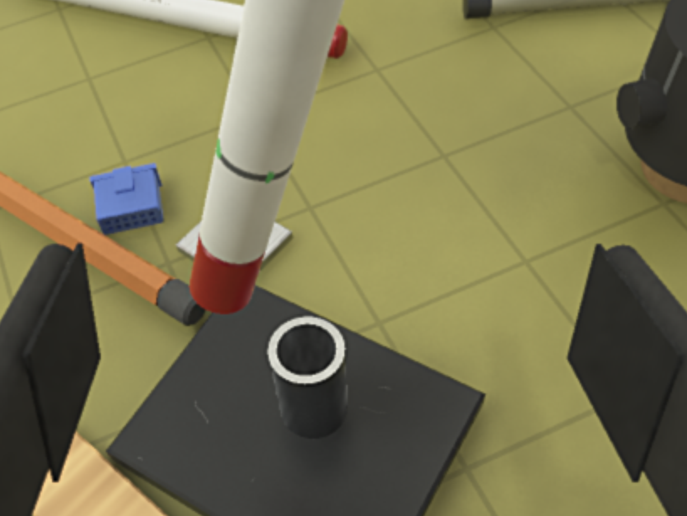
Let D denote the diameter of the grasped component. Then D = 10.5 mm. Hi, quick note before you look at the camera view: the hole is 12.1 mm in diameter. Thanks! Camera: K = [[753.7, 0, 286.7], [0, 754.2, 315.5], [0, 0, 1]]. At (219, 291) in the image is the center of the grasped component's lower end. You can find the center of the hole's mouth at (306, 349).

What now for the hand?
Tilt the grasped component's top 18° left, pivoting on its lower end. Move the grasped component 13 mm right and 3 mm away from the camera. Then guide it straight in.
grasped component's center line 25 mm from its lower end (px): (246, 187)
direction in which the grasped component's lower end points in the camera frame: [-0.22, 0.56, 0.80]
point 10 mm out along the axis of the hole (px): (302, 323)
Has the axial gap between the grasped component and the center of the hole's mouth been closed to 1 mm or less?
no
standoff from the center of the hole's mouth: 29 mm
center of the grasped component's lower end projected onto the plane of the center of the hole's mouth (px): (243, 373)
